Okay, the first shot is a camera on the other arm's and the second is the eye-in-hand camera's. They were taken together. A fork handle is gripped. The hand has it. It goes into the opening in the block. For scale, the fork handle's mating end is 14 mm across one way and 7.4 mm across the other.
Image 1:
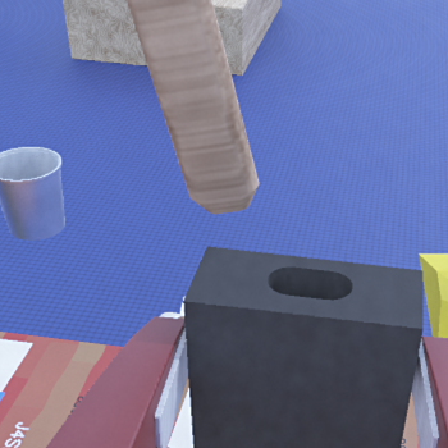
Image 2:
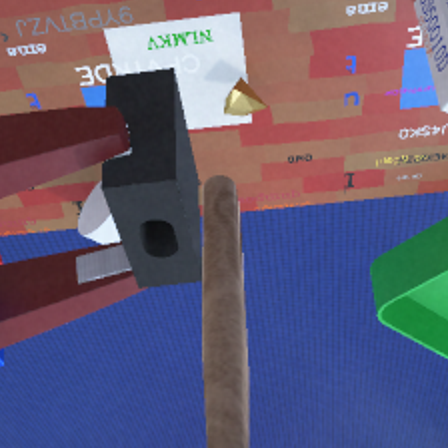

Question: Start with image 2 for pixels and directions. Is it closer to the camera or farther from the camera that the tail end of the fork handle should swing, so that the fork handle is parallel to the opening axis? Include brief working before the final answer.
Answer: If it were straight, the fork handle would be seen about 48° from end-on
It's seen about 34° from end-on
Its tail end leans 48 - 34 = 14° closer to the camera, so its leading end points farther from the camera
Answer: Farther
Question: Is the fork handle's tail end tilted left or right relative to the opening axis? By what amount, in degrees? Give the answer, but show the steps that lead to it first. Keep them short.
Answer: Leading end at (221, 191)
50 mm back along its center line: (225, 348)
If it were straight, that would be at (233, 386)
The difference has a component of 9.0 px left
At about 5.34 px/mm, that's 9.0 / 5.34 = 1.7 mm
Its tail end leans asin(1.7 / 50) = 2° that way, so its leading end points right
Answer: Left, 2 degrees
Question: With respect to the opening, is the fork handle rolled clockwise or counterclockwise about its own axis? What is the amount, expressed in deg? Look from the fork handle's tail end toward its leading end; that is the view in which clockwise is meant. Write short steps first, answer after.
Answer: Across its leading end, its midline runs from (211, 192) to (231, 189)
Matched to the opening, that would run from (211, 192) to (231, 190)
So it's rolled about 1° counterclockwise
Answer: Counterclockwise, 1 degree
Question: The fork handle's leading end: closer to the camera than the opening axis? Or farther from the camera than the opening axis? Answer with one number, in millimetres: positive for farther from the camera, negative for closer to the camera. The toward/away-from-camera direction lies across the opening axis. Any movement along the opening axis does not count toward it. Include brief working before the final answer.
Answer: Image 2: leading end at (221, 191), opening at (158, 239)
Image 1: leading end at (229, 207), opening at (310, 282)
Let g be the gap along the axis, d the offset away from image 2's camera, and s the offset to the right in image 2
s ≈ 15.3 mm
In image 2 it looks -10.9 mm out along the axis: 0.78 g + 0.62 d - 0.03 s = -10.9
In image 1 it looks -16.9 mm across the axis (right is positive): 0.97 d + 0.22 s = -16.9
Solving: g = 3.2 mm, d = -20.9 mm
Answer: -20.9
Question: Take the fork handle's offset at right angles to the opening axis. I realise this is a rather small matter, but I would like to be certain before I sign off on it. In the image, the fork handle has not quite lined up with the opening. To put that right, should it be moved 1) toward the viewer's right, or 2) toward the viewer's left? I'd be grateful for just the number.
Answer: 2
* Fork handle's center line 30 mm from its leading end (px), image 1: (185, 56)
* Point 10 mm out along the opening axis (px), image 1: (313, 235)
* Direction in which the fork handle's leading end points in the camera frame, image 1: [0.19, 0.80, 0.58]
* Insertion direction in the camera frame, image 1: [-0.05, 0.79, 0.61]
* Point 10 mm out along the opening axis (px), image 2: (158, 271)
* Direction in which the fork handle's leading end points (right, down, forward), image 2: [-0.01, -0.69, 0.73]
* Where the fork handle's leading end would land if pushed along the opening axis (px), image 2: (220, 180)
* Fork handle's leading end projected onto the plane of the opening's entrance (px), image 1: (229, 220)
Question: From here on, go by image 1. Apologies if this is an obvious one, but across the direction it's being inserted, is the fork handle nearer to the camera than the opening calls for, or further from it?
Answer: further
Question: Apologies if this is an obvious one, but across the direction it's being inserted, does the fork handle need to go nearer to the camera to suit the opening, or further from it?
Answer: nearer
